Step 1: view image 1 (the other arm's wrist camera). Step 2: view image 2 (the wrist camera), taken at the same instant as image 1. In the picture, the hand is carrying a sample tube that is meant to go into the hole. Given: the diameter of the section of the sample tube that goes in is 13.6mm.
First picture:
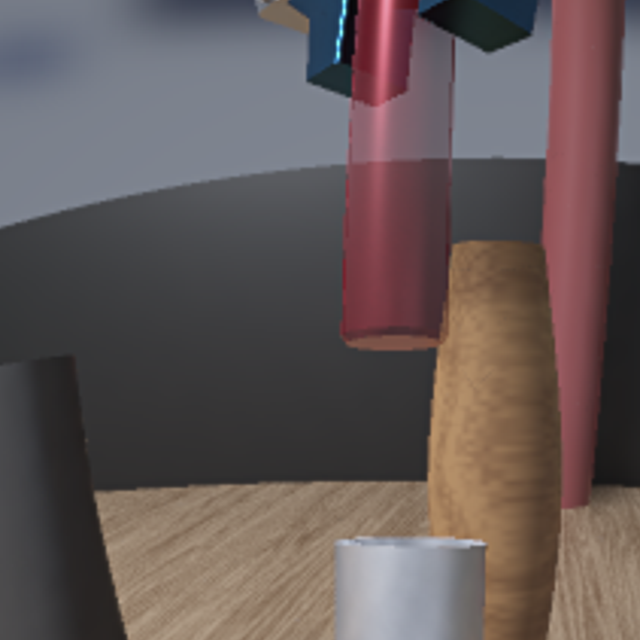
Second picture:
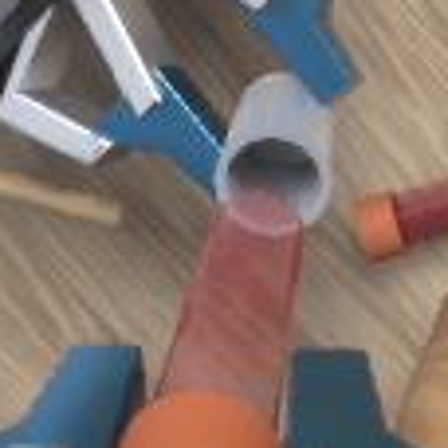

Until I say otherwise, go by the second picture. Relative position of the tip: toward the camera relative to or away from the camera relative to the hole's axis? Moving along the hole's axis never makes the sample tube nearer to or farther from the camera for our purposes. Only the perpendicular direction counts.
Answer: toward
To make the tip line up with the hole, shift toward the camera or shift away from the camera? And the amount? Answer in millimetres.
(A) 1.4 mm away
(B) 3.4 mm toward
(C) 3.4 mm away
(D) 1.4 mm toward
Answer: C
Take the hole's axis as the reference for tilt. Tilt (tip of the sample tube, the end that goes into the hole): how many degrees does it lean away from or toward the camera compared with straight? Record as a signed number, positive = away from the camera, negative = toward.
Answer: 2°
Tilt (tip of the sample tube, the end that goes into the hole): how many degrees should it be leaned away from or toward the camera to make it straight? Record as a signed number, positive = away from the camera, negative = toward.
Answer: -2°
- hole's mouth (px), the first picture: (410, 541)
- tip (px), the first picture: (394, 343)
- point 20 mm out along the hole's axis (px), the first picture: (413, 390)
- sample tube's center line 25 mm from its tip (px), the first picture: (399, 164)
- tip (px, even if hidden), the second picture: (259, 230)
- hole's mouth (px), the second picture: (272, 182)
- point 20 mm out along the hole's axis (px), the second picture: (262, 233)
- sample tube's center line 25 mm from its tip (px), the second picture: (239, 310)
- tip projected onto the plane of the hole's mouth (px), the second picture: (273, 164)
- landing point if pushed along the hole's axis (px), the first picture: (389, 542)
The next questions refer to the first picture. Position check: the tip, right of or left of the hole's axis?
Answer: left
